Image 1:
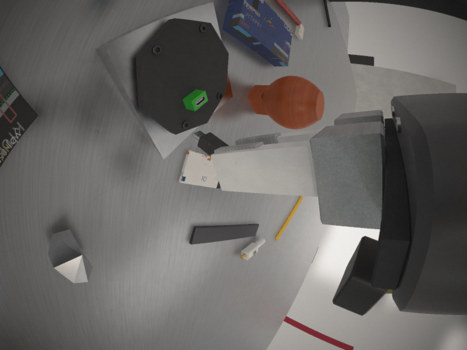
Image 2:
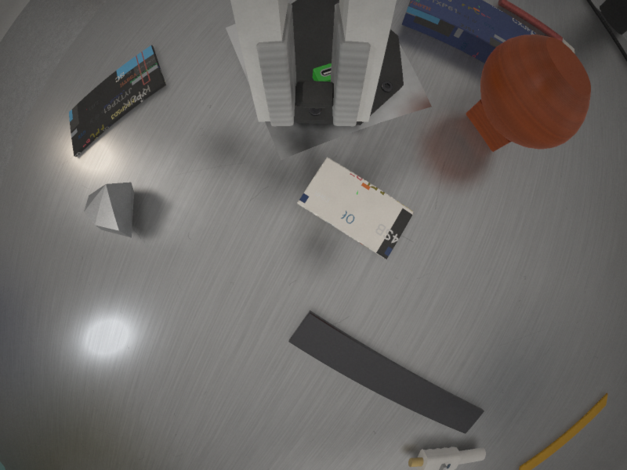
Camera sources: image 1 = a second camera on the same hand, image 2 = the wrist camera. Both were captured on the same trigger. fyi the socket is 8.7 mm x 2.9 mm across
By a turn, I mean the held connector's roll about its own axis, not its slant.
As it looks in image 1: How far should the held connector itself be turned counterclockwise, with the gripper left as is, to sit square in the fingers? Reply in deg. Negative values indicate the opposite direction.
2

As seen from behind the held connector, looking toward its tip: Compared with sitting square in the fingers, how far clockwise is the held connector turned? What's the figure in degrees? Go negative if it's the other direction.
2
